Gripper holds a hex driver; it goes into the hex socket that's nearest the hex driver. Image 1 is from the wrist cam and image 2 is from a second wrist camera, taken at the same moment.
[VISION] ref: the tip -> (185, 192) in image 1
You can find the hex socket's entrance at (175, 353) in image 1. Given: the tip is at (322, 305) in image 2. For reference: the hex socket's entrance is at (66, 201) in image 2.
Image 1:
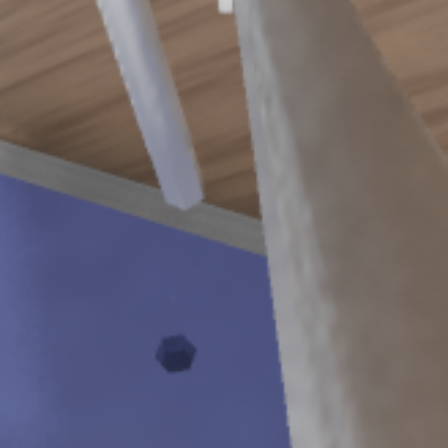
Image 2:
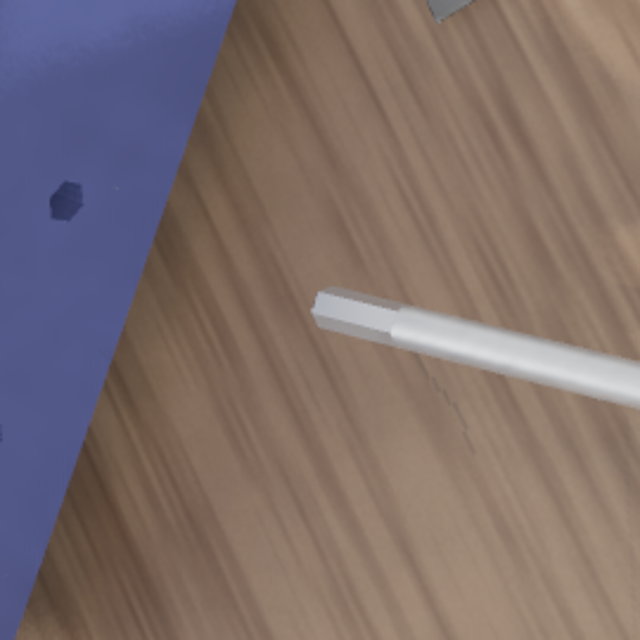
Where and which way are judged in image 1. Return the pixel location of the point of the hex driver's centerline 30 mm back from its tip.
(132, 31)
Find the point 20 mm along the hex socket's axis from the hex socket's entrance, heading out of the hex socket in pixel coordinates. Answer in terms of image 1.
(166, 281)
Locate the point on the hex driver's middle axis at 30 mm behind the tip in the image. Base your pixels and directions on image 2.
(574, 369)
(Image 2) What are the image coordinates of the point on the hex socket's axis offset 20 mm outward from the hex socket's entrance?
(212, 263)
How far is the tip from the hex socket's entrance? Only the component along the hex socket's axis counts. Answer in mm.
30.3 mm
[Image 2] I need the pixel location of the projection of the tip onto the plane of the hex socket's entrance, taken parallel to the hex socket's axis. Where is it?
(104, 214)
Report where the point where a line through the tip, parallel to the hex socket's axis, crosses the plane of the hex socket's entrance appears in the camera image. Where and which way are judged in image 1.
(197, 308)
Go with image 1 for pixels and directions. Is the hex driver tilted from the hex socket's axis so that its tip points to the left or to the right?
right
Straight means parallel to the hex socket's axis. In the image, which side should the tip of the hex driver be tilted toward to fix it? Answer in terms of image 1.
Left
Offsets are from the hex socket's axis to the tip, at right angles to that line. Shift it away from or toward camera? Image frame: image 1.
Toward
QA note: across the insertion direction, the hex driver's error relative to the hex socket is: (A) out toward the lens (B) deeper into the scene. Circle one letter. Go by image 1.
B
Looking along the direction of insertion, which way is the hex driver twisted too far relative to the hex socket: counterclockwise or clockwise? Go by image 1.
counterclockwise
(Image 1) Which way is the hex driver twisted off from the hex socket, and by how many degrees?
Counterclockwise, 20.8°
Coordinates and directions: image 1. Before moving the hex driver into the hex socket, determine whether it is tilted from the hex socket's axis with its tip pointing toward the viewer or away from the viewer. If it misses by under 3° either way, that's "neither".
toward
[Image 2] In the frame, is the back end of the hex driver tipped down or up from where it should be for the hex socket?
up
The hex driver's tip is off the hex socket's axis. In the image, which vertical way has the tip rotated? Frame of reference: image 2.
Down
